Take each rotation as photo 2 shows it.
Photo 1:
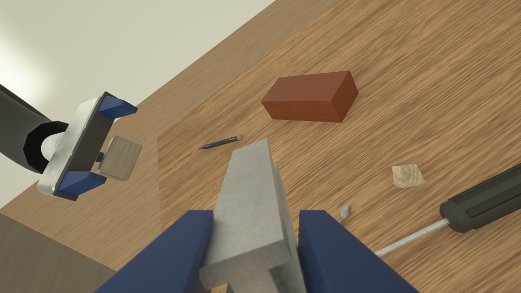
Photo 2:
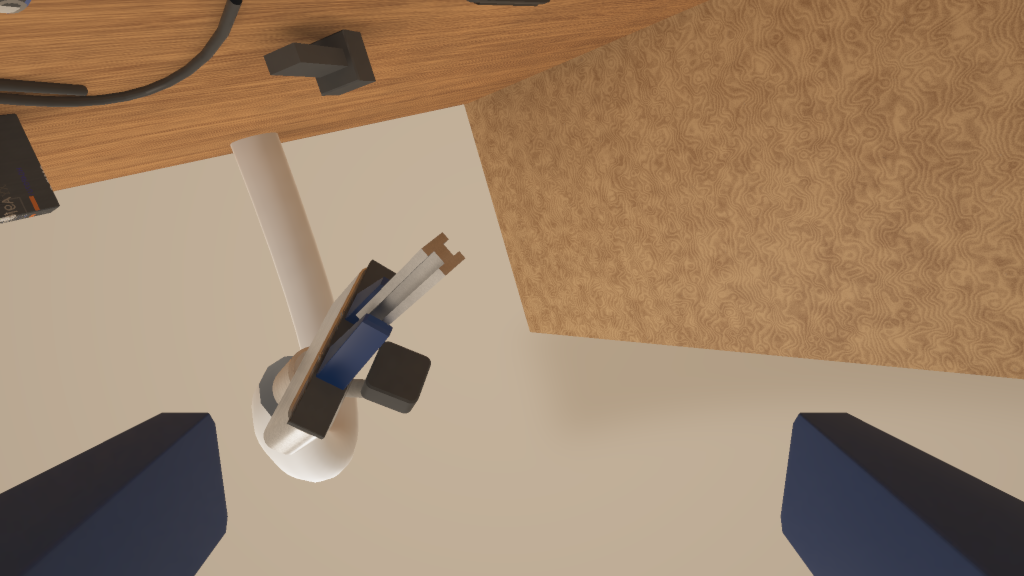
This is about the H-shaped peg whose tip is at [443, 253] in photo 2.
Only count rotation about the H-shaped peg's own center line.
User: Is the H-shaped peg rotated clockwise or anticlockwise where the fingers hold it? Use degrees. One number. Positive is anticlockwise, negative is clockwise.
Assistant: -22
